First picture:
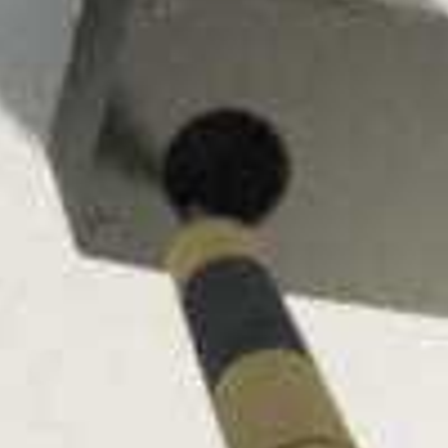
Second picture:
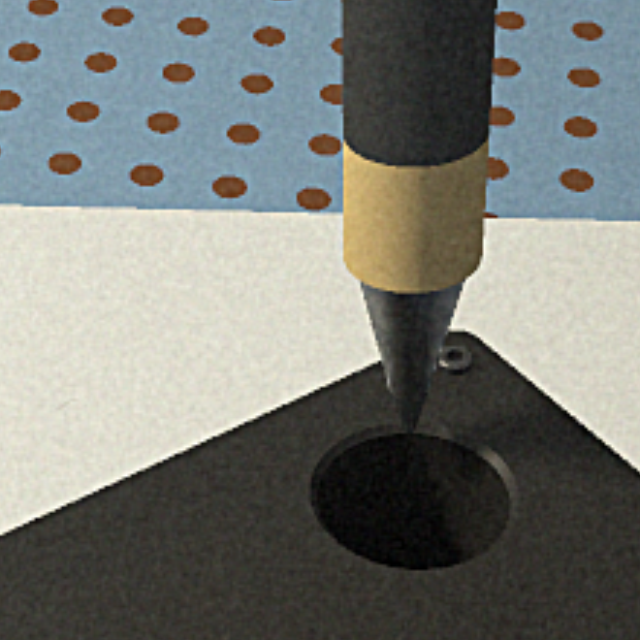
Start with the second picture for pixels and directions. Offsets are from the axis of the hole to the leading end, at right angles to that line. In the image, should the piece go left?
No
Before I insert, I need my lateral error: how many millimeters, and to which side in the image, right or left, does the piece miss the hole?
1 mm, left
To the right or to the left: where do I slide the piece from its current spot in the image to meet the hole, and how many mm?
To the right, 1 mm
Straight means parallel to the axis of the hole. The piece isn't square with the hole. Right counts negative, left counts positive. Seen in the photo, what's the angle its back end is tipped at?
3°
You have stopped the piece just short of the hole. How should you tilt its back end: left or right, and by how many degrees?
Right, 3°
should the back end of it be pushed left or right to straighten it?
right
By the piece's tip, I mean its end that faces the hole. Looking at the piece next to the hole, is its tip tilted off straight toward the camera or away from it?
Its tip is tilted off toward the camera.
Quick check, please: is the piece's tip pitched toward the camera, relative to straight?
Yes
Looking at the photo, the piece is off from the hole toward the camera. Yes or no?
No
